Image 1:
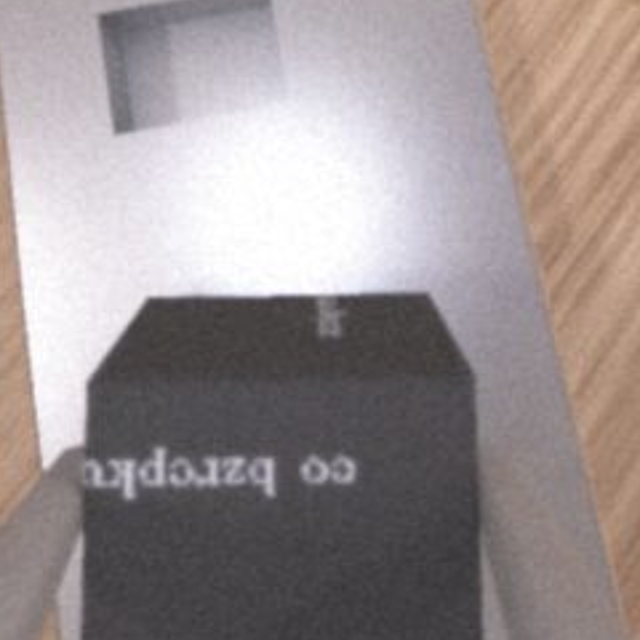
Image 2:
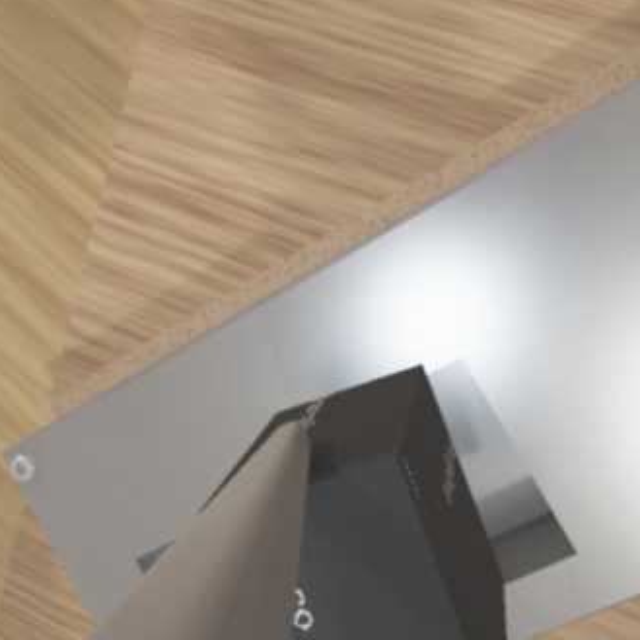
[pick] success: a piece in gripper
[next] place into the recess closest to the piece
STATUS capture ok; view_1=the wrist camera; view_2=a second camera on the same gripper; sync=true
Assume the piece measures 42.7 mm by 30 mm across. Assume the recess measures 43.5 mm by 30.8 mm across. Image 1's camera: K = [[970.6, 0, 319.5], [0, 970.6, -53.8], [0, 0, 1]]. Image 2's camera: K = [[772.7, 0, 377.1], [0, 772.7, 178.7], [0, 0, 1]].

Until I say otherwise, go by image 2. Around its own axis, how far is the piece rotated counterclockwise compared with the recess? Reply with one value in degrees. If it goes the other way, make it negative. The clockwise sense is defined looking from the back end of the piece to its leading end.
-10
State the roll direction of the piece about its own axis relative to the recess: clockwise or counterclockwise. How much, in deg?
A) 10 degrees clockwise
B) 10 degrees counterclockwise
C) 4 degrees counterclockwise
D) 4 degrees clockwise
A
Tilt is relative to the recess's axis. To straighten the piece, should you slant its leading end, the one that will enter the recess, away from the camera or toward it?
toward
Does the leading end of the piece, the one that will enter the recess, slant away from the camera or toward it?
away
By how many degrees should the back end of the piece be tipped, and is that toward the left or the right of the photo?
5°, toward the left.
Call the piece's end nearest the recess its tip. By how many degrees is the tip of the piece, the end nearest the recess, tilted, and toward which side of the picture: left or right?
5° to the left
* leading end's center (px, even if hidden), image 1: [289, 395]
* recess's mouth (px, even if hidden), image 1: [254, 447]
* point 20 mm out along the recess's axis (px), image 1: [244, 482]
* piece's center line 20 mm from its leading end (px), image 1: [286, 445]
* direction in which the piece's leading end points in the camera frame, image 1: [-0.01, 0.13, 0.99]
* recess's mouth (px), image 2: [451, 486]
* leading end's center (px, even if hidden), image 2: [388, 492]
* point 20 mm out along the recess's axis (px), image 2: [434, 540]
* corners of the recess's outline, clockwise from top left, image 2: [332, 423], [461, 356], [577, 553], [441, 612]
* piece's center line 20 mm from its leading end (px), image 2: [374, 545]
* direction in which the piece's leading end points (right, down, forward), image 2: [0.13, -0.03, 0.99]
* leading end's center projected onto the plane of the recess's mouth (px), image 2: [399, 470]
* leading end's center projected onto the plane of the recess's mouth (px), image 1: [291, 384]
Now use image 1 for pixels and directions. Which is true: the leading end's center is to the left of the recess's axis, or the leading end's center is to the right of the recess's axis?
right
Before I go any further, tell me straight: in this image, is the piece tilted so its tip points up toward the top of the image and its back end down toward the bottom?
Yes
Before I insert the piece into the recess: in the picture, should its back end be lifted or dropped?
Lifted
